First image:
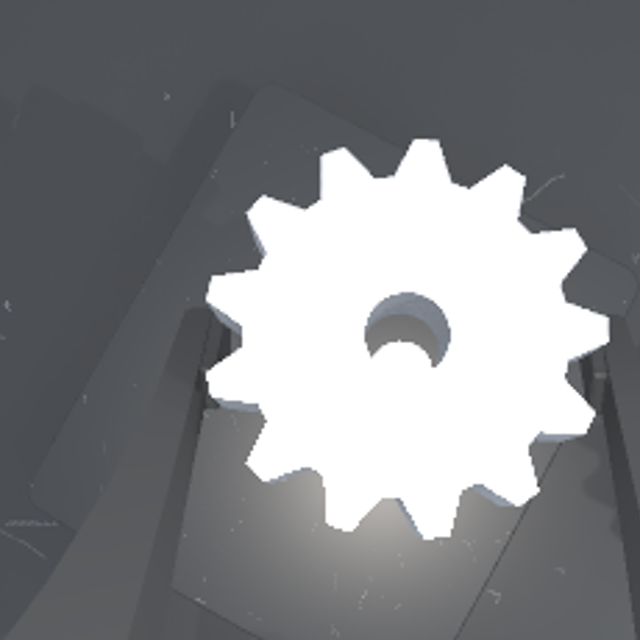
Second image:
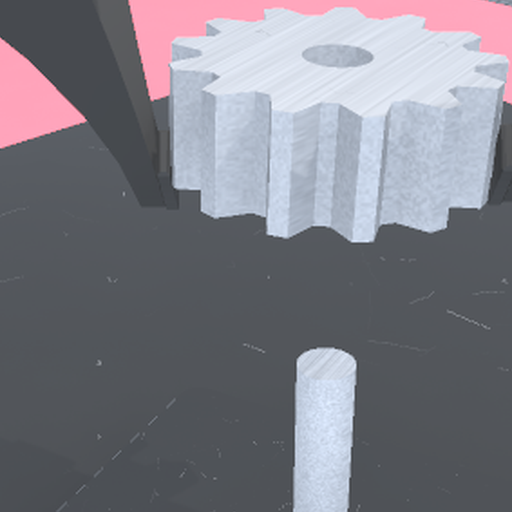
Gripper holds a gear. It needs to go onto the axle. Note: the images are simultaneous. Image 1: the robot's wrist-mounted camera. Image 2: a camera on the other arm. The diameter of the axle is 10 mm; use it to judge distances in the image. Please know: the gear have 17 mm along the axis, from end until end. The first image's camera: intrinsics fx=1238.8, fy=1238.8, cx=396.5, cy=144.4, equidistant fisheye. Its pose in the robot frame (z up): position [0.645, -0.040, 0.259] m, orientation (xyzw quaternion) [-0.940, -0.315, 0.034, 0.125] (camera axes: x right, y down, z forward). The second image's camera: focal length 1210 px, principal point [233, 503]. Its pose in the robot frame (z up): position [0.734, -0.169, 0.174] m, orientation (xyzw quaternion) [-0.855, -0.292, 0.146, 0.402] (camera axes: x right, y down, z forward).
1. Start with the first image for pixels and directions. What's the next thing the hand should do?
Shift the gear 0.6 mm right. Then push it straight on.
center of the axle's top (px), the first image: [400, 372]
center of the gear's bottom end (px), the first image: [400, 352]
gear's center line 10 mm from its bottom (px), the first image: [404, 342]
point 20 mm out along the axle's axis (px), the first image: [403, 362]
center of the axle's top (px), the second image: [326, 363]
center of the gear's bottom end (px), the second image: [329, 171]
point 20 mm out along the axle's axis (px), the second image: [330, 256]
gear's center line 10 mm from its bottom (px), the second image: [334, 105]
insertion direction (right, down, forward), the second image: [0.01, 0.77, 0.63]
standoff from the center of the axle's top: 34.0 mm
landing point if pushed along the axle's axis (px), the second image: [322, 363]
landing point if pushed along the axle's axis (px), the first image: [396, 371]
